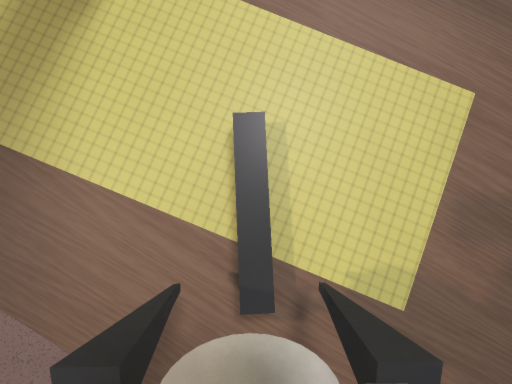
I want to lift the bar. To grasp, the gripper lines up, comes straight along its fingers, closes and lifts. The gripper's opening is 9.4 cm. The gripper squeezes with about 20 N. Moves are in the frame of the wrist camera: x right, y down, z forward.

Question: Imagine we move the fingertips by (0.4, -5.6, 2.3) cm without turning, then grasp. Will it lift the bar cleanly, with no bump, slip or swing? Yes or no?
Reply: Yes
